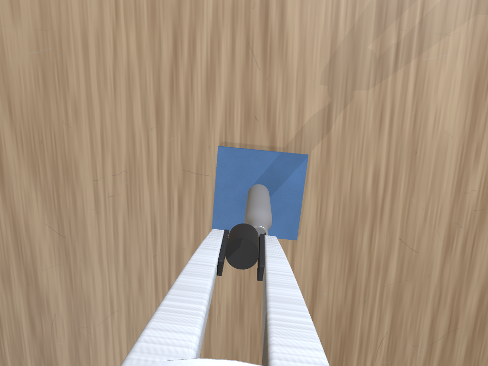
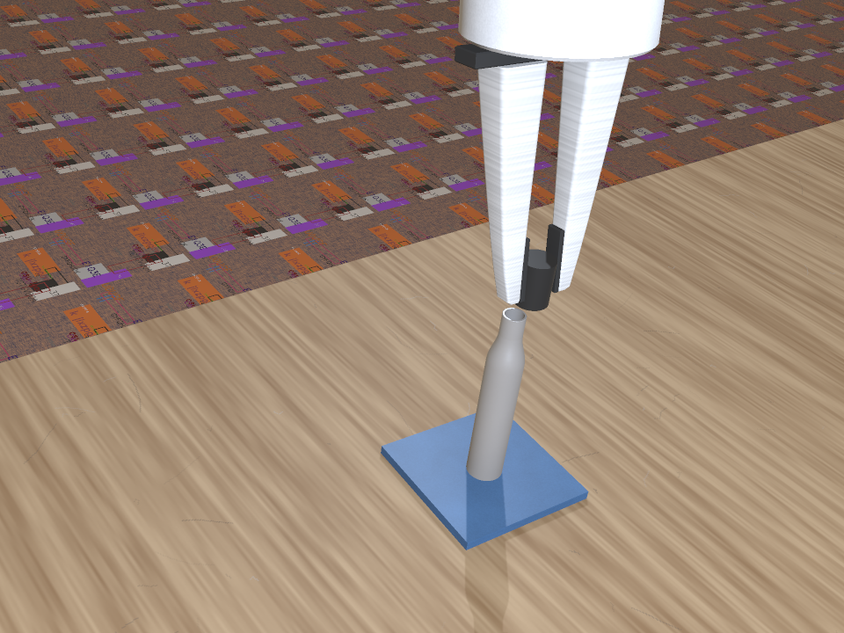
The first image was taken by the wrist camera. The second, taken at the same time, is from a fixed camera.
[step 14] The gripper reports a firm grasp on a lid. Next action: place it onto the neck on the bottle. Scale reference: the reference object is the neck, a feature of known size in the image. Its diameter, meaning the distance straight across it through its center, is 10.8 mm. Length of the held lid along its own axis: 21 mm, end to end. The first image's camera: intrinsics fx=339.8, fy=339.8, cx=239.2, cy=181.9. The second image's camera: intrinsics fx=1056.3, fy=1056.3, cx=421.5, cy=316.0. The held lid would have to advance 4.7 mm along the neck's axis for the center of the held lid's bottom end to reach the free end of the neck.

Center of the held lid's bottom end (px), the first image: (243, 237)
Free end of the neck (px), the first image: (258, 235)
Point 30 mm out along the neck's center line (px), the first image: (257, 258)
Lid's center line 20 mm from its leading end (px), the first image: (242, 252)
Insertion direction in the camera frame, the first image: [0.06, -0.22, 0.97]
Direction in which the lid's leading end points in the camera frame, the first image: [0.05, -0.22, 0.97]
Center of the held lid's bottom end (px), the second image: (530, 301)
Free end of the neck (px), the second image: (514, 314)
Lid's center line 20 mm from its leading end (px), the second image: (538, 261)
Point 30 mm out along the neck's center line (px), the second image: (526, 254)
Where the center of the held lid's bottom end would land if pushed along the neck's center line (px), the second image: (528, 310)
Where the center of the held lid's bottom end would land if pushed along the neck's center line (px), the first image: (244, 234)

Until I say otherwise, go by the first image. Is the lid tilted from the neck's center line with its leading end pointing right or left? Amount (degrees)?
0 deg
